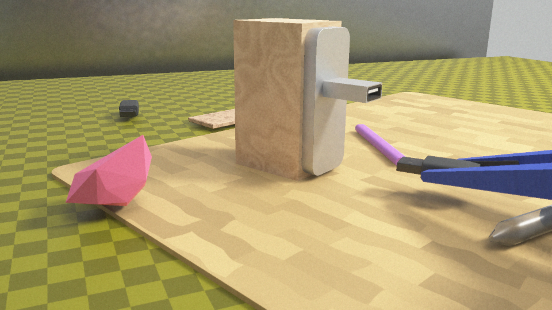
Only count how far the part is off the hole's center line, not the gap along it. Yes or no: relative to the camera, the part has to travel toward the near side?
Yes
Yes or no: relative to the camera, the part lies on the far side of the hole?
Yes
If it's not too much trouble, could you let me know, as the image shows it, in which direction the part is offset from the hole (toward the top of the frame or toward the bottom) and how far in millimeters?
Toward the bottom of the frame, 32.0 mm
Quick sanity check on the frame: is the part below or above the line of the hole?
Below
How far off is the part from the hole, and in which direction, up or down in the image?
32.0 mm down
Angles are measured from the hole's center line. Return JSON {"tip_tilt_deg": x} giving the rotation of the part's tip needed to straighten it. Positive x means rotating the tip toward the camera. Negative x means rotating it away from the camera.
{"tip_tilt_deg": -11}
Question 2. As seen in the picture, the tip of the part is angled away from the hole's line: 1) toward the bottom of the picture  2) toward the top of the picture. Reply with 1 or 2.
1
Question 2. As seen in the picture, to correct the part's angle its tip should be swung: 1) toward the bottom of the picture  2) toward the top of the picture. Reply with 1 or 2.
2
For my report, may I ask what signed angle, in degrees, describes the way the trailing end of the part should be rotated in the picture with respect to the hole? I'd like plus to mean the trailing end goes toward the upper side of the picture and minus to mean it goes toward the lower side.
-3°
